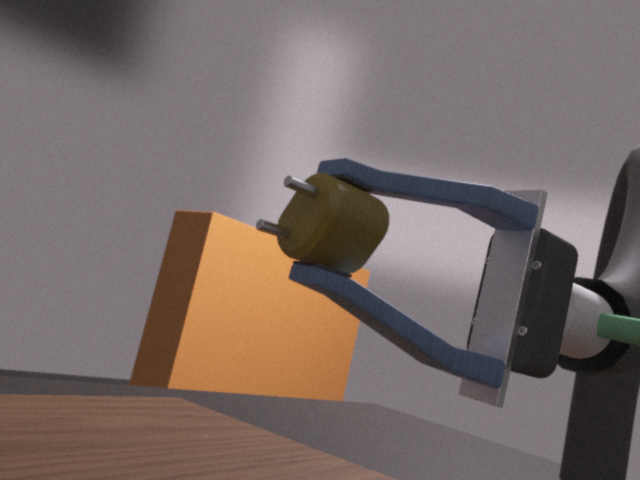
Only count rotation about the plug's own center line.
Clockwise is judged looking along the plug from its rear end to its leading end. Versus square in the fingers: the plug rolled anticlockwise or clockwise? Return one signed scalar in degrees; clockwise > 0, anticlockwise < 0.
-30

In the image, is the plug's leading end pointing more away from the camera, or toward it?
toward

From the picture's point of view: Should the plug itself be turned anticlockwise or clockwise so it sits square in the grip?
anticlockwise

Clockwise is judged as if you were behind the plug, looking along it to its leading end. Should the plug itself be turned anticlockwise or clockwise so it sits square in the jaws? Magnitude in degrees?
clockwise, 30°

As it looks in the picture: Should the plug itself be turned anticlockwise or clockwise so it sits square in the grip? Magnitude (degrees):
anticlockwise, 30°
